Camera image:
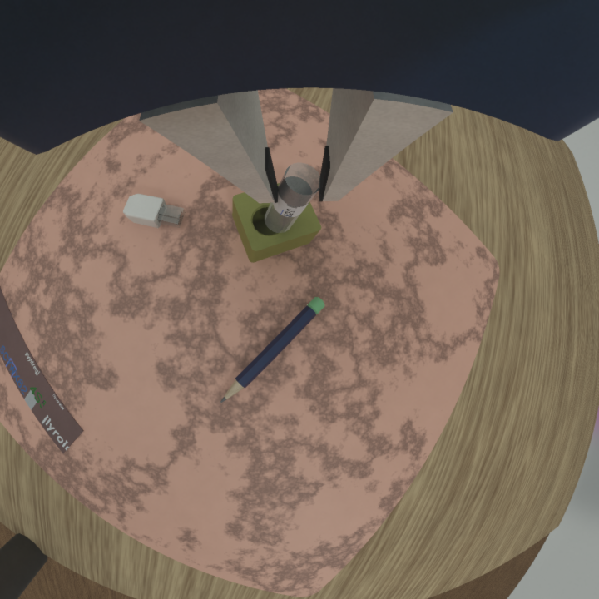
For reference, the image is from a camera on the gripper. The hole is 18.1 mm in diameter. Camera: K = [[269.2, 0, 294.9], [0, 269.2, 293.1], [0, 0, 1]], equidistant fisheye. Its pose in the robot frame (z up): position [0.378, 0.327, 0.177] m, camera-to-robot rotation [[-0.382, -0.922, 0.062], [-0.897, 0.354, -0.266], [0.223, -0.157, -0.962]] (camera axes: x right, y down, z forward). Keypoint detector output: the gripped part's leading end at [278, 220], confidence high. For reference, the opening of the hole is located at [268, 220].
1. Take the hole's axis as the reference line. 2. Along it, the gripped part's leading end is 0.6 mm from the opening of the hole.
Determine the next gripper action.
Tilt the gripped part's rear end 4 deg left, pivoting on its tip. Shift the gripped part 6 mm left and 2 mm to the near side. Then slide it straight in.
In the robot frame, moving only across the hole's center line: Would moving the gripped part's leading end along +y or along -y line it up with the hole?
+y
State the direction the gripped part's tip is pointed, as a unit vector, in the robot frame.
[0.04, 0.05, -1.00]
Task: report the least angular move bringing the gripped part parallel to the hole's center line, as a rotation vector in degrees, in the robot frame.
[-3, 2, 0]
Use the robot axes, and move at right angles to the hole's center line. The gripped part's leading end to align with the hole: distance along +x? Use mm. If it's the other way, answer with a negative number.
2
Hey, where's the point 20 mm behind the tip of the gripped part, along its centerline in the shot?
[286, 205]
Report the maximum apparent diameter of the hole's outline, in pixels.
31 px
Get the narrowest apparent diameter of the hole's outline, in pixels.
27 px
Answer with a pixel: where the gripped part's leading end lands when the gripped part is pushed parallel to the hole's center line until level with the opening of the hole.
[278, 220]
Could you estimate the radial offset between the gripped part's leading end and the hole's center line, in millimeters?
6 mm
